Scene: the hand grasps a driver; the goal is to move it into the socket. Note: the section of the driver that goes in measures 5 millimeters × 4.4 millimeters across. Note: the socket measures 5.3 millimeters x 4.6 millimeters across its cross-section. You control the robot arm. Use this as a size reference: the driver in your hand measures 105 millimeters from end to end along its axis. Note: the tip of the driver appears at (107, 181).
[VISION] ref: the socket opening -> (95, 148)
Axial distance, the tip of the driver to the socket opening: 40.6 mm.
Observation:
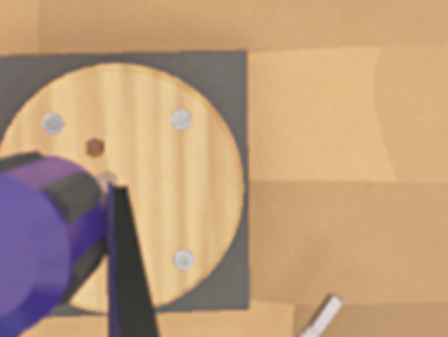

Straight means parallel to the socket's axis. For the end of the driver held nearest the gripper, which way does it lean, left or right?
left

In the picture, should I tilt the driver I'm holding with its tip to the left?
Yes
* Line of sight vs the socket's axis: 8°

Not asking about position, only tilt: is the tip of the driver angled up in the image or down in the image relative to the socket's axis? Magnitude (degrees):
5° down

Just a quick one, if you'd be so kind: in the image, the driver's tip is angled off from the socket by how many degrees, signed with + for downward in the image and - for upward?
+5°
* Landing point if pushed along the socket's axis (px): (97, 154)
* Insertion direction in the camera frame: [-0.04, -0.12, 0.99]

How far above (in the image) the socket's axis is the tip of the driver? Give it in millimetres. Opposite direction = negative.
-1.5

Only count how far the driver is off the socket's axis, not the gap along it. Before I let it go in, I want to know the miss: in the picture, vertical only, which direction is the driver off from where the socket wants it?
Down
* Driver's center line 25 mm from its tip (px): (90, 192)

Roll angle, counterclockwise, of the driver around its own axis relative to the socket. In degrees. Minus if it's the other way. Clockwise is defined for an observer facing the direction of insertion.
-2
